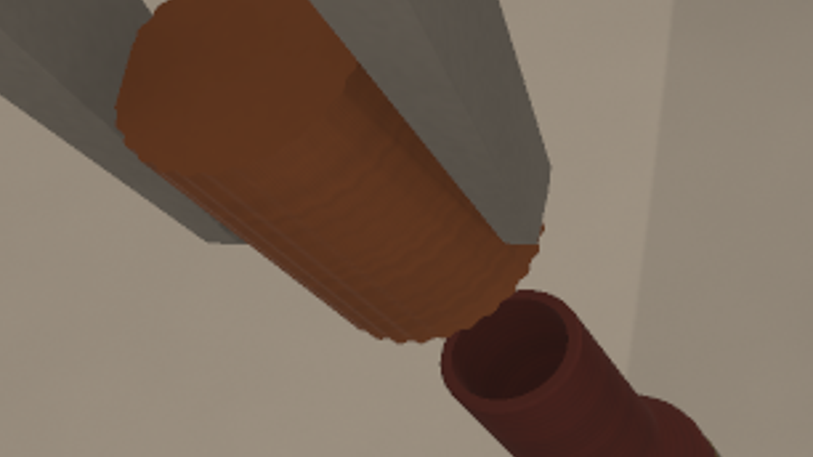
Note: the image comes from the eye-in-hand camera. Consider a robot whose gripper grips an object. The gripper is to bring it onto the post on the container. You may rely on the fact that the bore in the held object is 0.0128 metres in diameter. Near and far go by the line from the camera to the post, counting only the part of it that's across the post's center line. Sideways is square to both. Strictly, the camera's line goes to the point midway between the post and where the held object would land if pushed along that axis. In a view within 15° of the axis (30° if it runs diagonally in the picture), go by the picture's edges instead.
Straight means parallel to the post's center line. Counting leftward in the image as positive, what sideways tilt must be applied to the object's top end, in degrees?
-6°

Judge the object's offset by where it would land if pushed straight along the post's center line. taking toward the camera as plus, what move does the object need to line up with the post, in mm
+1.0 mm

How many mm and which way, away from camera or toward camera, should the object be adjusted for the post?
1.0 mm toward the camera.

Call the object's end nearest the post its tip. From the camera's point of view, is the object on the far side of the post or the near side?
The far side

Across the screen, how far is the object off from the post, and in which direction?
1.0 mm to the right
